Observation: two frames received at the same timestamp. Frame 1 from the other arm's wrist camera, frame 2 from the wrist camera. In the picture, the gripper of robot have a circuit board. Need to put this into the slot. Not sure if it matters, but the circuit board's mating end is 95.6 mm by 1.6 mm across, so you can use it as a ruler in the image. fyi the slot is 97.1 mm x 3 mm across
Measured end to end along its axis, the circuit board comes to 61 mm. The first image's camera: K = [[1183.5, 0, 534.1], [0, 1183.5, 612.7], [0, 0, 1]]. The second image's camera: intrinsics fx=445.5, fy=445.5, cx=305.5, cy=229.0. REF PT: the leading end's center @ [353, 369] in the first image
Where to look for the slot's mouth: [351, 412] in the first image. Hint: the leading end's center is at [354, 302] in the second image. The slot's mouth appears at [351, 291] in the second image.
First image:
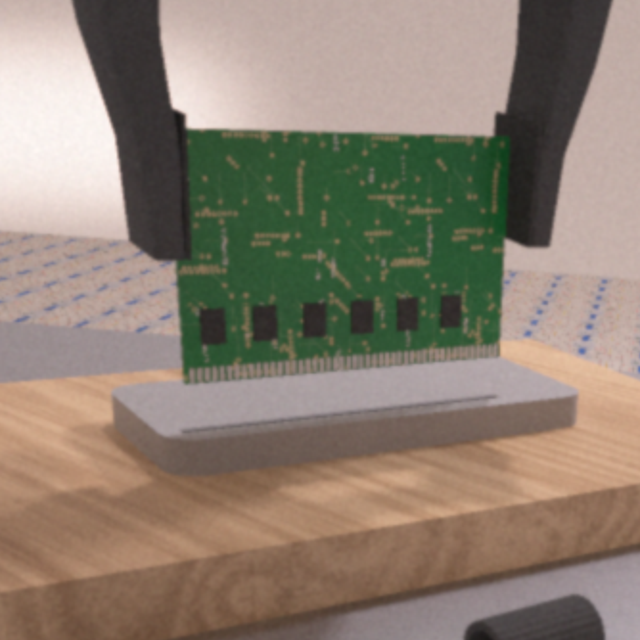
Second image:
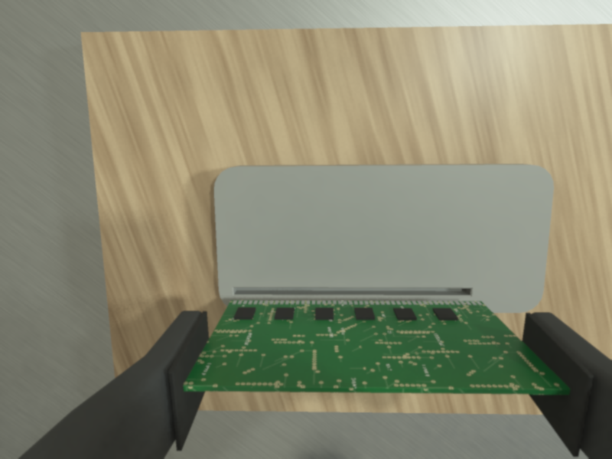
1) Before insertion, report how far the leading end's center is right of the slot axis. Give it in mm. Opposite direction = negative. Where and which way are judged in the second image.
0.5

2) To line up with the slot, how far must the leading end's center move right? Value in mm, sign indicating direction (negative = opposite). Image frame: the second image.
-0.5

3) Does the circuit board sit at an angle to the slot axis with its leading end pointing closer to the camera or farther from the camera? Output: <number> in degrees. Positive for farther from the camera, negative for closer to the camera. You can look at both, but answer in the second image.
0

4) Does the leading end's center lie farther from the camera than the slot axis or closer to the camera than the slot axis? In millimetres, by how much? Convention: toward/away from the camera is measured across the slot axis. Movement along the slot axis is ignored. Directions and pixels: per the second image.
0.2 mm farther
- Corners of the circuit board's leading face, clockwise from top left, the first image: [192, 382], [489, 356], [492, 357], [194, 384]
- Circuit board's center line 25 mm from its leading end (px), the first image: [352, 277]
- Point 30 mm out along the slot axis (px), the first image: [350, 304]
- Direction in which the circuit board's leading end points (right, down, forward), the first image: [-0.06, 0.90, 0.42]
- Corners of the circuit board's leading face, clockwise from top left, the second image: [237, 300], [474, 300], [474, 304], [237, 304]
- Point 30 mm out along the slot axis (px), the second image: [357, 320]
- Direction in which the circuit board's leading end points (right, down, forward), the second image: [0.03, -0.19, 0.98]
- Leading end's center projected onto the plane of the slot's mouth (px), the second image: [352, 292]
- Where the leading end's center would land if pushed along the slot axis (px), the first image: [353, 412]
